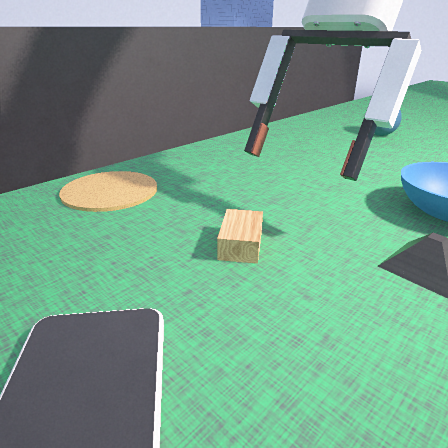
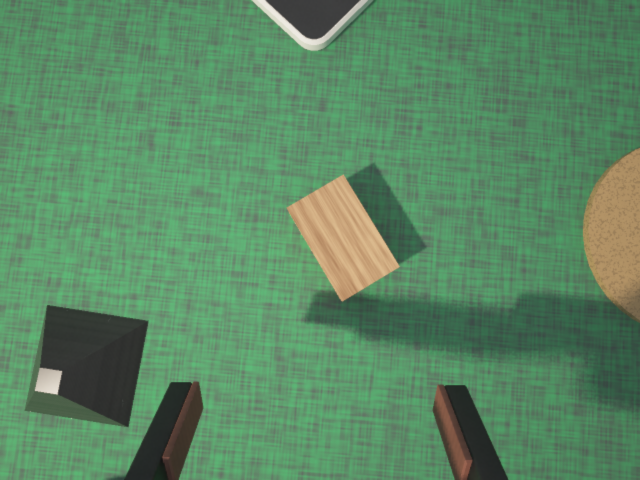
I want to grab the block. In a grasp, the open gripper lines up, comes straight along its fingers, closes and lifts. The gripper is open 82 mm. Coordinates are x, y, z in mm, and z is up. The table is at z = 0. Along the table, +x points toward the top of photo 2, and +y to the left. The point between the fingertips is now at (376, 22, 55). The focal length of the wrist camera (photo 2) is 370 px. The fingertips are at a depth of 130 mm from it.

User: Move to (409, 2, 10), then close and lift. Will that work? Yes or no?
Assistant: No
